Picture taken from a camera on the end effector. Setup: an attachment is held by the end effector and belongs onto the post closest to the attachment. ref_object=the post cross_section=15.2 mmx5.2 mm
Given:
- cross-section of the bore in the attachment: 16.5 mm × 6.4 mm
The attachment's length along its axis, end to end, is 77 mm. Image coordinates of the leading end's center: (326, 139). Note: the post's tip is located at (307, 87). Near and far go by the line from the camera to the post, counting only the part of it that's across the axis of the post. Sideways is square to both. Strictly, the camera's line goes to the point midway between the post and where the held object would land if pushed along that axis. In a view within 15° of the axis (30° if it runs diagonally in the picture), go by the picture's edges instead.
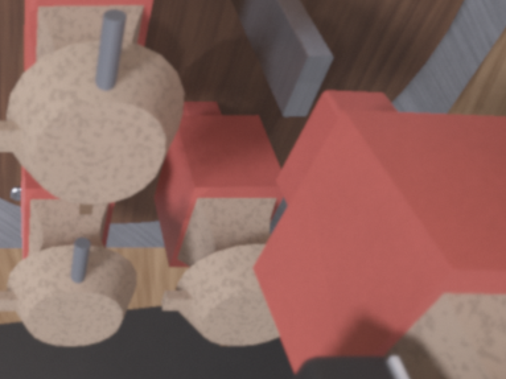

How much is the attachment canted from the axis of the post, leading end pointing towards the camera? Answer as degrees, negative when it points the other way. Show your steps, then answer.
If it were straight, the attachment would be seen about 48° from end-on
It's seen about 47° from end-on
Its tail end leans 48 - 47 = 1° closer to the camera, so its leading end points farther from the camera
=> -1

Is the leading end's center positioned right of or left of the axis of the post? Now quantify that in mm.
left, 1.1 mm

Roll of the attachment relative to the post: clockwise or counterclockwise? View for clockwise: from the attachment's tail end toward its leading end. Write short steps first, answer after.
Across its leading end, its midline runs from (301, 182) to (354, 90)
Matched to the post, that would run from (305, 182) to (349, 90)
So it's rolled about 5° clockwise
=> clockwise

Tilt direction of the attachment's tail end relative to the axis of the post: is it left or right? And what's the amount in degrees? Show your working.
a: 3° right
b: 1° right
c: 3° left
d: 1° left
Leading end at (326, 139)
30 mm back along its center line: (402, 263)
If it were straight, that would be at (391, 269)
The difference has a component of 13.1 px right
At about 7.58 px/mm, that's 13.1 / 7.58 = 1.7 mm
Its tail end leans asin(1.7 / 30) = 3° that way, so its leading end points left
=> a

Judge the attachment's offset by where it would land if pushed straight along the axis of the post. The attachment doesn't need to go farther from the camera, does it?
Yes, it does.

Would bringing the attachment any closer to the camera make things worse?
Yes
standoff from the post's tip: 20.7 mm
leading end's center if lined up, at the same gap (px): (341, 154)
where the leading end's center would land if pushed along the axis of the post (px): (292, 73)
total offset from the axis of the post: 5.5 mm
